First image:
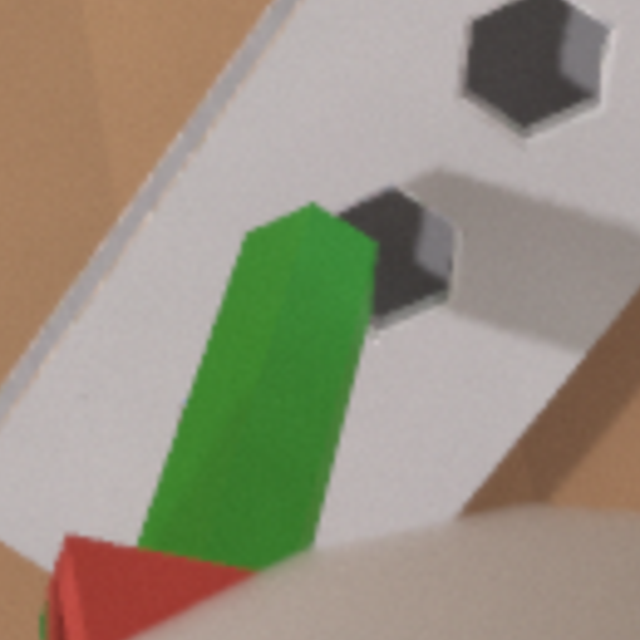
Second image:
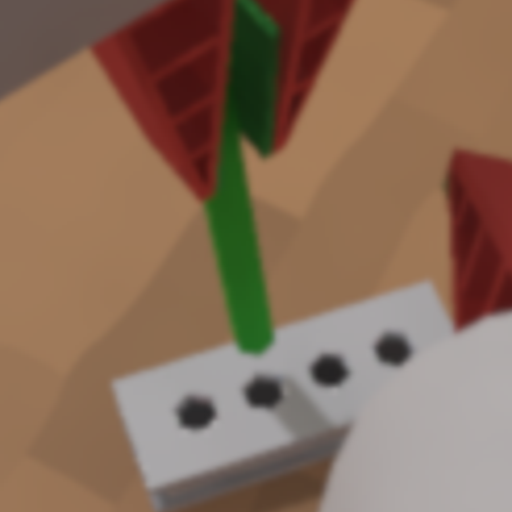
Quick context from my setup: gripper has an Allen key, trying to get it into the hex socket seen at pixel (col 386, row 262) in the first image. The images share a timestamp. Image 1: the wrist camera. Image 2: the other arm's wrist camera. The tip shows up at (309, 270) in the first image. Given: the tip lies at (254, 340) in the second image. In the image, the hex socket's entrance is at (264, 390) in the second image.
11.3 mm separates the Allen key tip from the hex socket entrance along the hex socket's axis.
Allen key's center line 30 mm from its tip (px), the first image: (247, 476)
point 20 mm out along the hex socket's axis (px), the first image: (383, 379)
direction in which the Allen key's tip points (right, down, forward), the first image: [0.23, -0.50, 0.83]
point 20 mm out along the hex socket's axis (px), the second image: (261, 340)
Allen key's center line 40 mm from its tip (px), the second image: (230, 216)
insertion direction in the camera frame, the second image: [0.00, 0.47, 0.88]
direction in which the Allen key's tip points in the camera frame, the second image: [0.08, 0.49, 0.87]
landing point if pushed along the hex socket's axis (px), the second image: (256, 369)
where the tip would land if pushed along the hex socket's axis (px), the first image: (314, 209)
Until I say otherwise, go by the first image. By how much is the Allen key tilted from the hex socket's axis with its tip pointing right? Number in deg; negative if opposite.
4
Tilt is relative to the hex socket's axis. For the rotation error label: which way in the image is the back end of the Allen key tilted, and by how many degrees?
Left, 4°
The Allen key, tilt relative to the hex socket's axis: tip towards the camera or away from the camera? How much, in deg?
towards, 1 deg
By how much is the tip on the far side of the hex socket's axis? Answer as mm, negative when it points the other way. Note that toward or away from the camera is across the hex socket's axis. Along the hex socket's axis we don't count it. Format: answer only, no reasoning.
-3.3
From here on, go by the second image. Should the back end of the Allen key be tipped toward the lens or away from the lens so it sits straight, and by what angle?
Toward the lens, 2°
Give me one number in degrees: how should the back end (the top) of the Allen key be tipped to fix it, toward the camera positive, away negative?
+2°
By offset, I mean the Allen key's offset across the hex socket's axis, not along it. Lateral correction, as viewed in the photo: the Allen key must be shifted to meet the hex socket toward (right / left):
Right
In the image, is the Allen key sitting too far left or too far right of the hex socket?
Left
